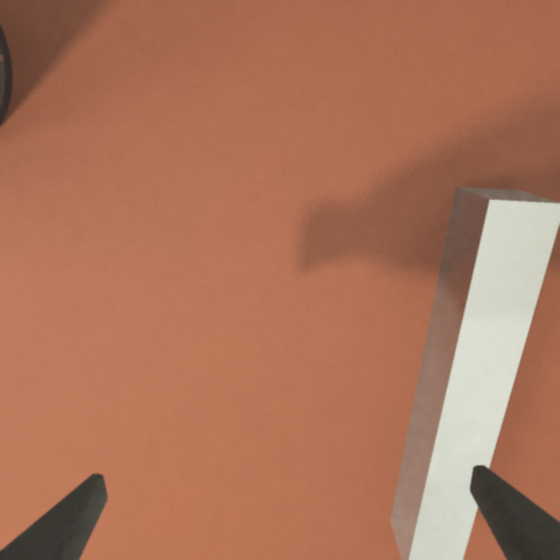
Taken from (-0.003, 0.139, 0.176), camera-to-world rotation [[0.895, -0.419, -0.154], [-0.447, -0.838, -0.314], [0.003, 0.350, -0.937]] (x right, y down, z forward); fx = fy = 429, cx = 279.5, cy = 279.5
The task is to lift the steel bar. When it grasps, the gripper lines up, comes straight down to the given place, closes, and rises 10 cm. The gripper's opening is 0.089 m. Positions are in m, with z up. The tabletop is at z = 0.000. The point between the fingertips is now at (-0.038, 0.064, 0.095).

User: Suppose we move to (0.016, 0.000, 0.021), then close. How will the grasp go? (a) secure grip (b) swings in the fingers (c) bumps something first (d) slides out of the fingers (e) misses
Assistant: a

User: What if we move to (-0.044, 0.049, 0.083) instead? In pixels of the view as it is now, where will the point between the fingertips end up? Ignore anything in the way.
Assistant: (289, 492)

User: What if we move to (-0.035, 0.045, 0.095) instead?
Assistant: (328, 530)

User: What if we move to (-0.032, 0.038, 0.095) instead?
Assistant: (352, 544)

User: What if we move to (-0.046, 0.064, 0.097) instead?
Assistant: (257, 500)

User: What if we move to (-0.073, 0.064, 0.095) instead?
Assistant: (163, 529)
